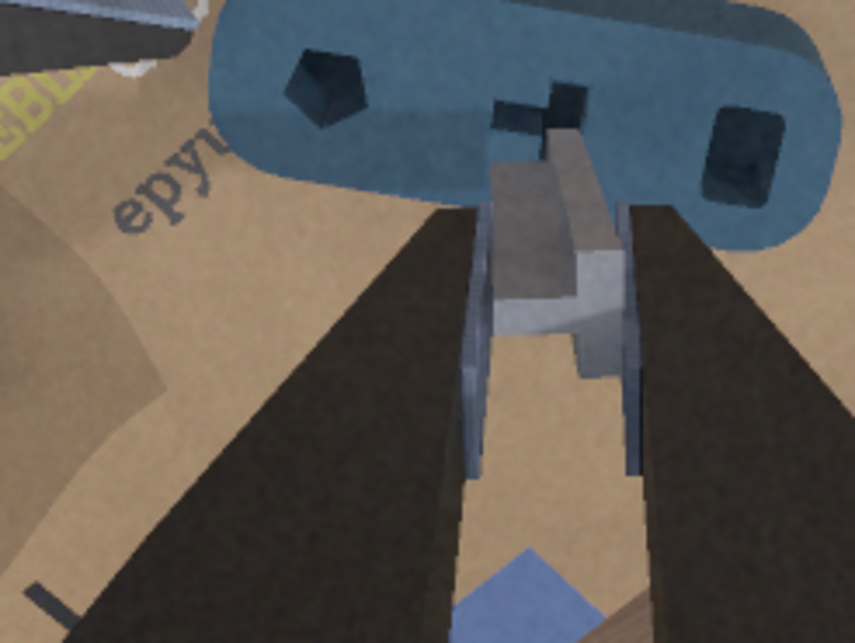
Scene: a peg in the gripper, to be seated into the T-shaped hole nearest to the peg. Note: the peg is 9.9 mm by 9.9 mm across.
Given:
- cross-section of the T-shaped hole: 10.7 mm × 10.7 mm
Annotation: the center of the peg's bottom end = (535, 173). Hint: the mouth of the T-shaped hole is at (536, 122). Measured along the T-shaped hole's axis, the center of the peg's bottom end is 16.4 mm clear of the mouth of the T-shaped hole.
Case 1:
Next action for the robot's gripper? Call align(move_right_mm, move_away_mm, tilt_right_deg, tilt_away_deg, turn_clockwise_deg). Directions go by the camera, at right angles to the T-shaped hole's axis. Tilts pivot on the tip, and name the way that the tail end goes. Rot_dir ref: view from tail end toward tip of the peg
align(-0.2, -0.1, -2, 12, 11)

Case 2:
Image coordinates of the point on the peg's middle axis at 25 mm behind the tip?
(542, 215)

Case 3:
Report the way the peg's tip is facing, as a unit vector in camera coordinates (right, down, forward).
[-0.05, -0.18, 0.98]
